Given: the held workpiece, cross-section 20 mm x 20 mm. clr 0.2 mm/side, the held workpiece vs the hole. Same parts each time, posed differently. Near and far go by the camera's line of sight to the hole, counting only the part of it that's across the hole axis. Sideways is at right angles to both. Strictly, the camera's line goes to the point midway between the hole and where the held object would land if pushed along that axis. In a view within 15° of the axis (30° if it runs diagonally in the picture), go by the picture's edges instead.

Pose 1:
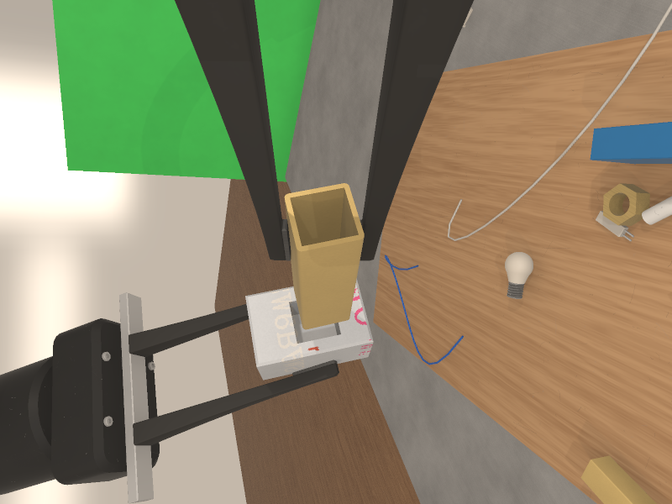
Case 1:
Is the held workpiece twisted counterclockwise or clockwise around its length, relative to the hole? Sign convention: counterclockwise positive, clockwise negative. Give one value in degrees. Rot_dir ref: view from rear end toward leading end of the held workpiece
1
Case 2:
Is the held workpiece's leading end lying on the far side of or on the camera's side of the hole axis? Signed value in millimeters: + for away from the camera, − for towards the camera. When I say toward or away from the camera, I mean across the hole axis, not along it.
-1.7
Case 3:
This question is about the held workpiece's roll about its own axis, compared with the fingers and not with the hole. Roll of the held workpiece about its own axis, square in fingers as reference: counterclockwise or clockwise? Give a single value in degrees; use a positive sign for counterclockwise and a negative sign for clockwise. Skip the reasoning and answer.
13
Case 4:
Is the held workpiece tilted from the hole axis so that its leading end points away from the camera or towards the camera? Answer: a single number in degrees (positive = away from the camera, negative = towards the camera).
-1
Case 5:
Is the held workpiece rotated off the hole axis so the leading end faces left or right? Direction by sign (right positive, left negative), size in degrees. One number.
0
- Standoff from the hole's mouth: 25.1 mm

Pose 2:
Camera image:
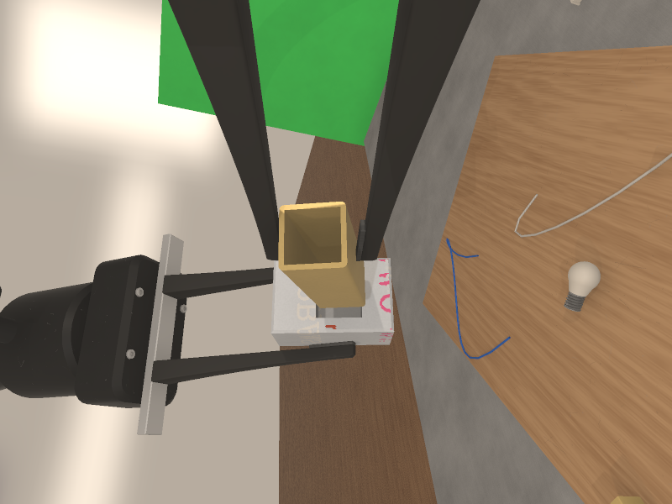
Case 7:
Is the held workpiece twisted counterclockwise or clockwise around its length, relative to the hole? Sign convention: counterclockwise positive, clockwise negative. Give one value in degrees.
0
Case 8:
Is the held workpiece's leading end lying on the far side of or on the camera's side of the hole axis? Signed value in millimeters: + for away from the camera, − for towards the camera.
0.9
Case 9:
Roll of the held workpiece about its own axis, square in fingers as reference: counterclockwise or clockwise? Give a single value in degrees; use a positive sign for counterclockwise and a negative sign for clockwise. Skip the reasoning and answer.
1
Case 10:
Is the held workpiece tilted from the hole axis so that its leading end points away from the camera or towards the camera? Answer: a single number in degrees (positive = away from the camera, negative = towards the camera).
6
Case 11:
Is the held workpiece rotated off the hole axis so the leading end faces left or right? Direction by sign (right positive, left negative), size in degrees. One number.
6
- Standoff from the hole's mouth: 13.1 mm

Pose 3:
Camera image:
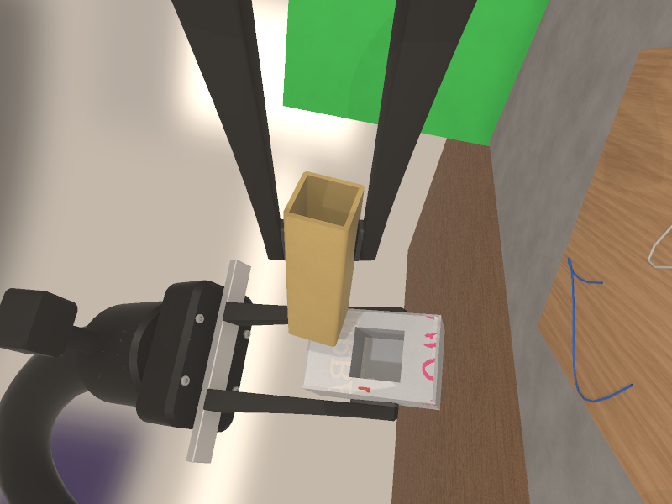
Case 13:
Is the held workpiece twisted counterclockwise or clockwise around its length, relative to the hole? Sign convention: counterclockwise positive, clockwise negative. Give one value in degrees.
-7
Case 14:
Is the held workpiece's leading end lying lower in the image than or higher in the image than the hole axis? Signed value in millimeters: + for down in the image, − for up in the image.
-13.6
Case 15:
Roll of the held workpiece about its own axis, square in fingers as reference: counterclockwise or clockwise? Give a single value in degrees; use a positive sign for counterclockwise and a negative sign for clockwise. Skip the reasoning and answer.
-18
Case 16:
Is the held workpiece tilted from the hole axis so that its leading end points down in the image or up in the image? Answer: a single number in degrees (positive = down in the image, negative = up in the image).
16
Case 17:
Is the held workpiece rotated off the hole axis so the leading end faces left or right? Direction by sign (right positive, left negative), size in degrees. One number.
-17
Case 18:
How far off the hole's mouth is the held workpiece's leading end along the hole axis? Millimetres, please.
Unclear when looking along the axis: probably 3 to 24 mm. A look from the side would help.

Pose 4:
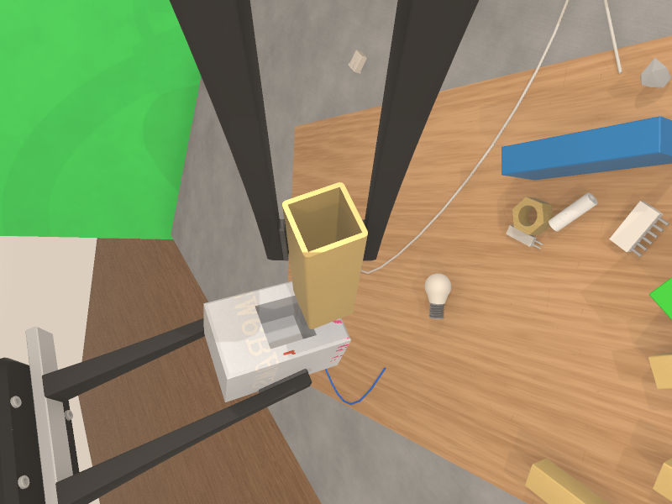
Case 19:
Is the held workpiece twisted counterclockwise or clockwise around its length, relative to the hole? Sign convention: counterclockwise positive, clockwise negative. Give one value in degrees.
1
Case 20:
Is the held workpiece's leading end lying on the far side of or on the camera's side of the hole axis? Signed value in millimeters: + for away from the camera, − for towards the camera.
9.6
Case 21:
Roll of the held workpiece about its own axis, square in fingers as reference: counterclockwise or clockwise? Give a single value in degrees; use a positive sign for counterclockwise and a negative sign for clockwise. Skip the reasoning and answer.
22
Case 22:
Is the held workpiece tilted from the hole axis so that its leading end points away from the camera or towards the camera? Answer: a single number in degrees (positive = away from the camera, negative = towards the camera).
11
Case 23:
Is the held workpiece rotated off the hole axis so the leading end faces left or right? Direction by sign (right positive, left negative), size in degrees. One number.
7
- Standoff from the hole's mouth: 9.3 mm

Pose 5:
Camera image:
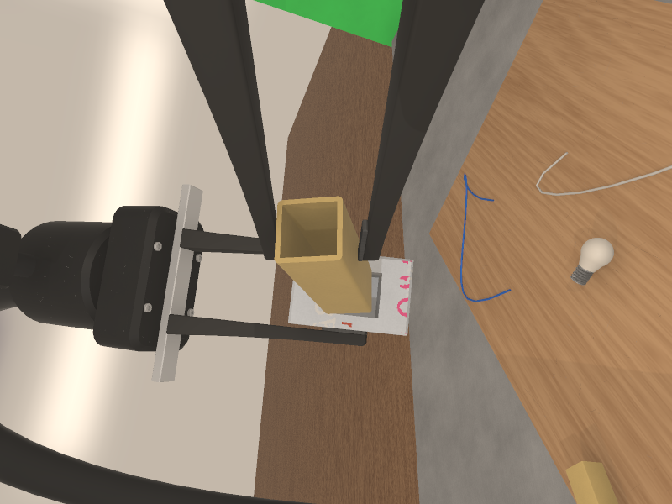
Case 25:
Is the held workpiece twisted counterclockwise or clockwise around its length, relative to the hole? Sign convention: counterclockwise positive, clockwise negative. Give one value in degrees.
6
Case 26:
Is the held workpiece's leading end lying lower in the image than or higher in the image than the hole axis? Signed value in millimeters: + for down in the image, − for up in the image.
-0.2
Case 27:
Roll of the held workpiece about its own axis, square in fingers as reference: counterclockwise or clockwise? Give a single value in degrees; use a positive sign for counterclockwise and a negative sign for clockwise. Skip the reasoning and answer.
-1
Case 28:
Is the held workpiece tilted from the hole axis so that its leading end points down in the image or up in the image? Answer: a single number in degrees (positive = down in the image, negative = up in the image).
10
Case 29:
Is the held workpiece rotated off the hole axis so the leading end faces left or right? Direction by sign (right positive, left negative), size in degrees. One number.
11
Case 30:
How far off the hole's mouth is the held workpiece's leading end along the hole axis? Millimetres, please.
Unclear when looking along the axis: probably 10 to 34 mm. A look from the side would help.

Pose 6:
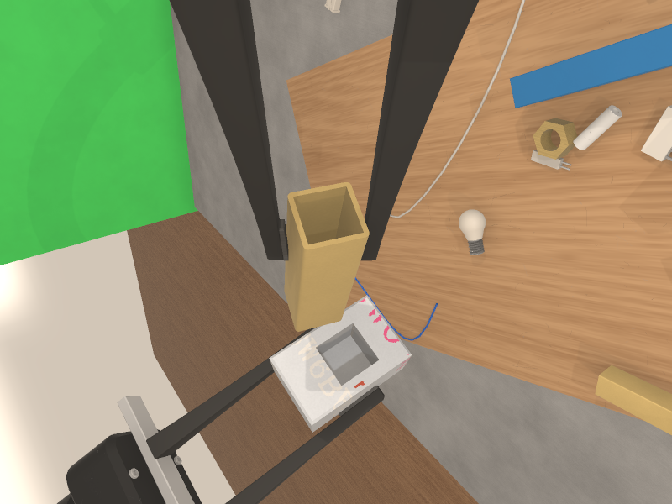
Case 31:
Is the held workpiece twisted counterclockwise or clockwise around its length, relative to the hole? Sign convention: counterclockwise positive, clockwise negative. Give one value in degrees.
-17
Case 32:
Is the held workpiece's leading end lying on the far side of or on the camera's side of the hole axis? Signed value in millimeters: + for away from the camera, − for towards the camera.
13.9
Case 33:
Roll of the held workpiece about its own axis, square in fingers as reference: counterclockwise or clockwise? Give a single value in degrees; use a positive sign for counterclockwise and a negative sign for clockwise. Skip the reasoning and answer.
17
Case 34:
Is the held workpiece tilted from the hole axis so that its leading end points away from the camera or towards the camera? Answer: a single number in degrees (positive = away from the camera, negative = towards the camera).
-3
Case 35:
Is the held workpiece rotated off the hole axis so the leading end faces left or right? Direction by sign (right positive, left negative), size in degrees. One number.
-4
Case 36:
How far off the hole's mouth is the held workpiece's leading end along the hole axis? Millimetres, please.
Unclear when looking along the axis: probably 18 to 42 mm. A look from the side would help.

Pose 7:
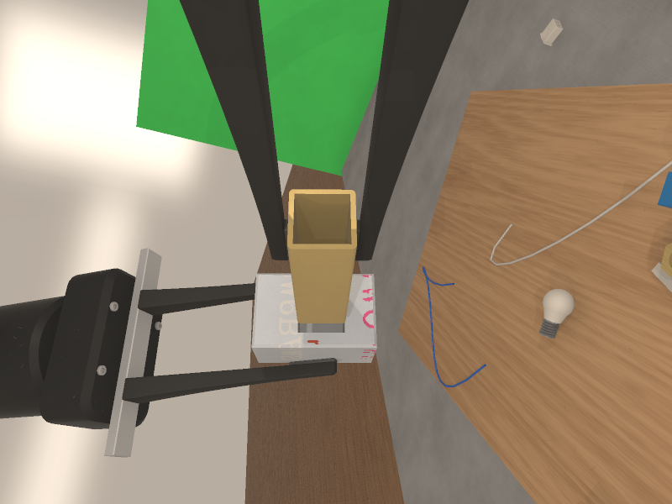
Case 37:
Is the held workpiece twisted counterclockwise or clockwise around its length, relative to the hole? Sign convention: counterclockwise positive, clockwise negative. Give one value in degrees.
0
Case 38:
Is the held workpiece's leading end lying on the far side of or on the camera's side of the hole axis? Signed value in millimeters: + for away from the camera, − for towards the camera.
0.0
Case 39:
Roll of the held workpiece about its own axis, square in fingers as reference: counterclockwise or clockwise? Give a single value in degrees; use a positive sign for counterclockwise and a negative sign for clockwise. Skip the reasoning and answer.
0
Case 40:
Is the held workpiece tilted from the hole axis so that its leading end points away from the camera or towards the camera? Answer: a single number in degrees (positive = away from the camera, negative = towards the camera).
0
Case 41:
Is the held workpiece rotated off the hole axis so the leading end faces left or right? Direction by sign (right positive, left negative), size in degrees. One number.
0
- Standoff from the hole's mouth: 12.8 mm

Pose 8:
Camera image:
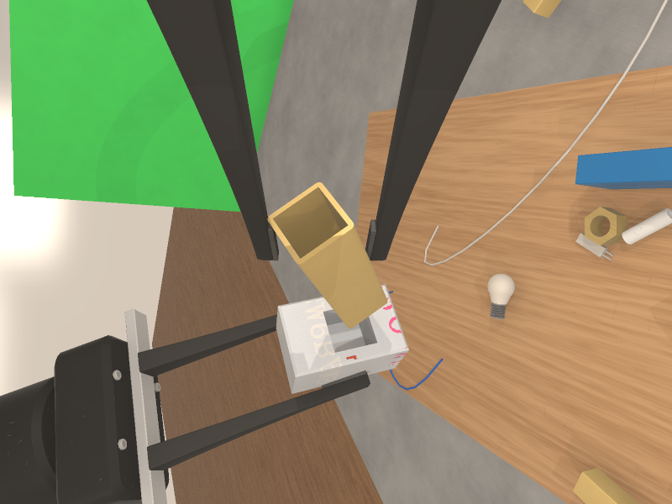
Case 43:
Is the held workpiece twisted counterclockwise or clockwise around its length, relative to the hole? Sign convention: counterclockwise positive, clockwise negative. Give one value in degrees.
17
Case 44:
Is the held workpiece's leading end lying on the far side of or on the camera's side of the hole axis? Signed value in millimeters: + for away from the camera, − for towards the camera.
1.7
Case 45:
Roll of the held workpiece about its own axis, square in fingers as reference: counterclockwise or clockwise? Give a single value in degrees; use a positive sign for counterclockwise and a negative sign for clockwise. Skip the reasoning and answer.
32
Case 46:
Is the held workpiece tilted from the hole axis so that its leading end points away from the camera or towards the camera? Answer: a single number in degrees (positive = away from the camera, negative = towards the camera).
14
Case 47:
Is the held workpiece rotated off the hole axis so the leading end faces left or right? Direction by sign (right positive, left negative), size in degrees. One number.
17
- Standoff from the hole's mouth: 26.9 mm
